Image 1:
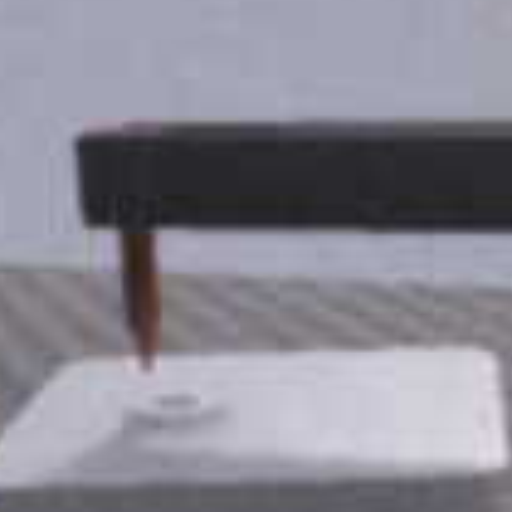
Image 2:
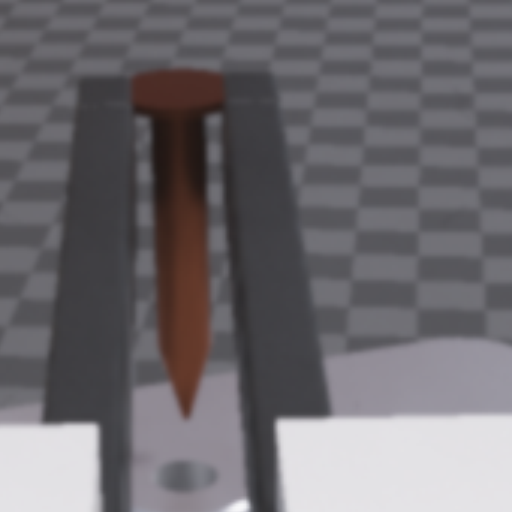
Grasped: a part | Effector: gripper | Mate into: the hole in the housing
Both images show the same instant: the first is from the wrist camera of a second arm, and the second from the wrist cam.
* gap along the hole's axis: 3.8 mm
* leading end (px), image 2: (186, 417)
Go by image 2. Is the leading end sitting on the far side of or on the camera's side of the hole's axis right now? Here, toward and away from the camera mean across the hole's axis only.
far side
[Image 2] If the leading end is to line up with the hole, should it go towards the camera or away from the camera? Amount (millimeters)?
4.0 mm towards
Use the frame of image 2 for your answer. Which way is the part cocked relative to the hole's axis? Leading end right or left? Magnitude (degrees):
0°
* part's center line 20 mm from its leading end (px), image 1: (135, 223)
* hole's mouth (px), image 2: (185, 476)
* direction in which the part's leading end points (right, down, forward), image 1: [0.04, 0.92, 0.40]
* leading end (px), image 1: (147, 372)
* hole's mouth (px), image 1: (175, 402)
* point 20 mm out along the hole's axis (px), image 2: (179, 272)
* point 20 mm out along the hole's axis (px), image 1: (164, 253)
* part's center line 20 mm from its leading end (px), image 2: (180, 215)
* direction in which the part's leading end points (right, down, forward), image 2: [0.04, 0.94, 0.34]
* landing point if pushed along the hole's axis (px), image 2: (187, 454)
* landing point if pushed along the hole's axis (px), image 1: (150, 400)
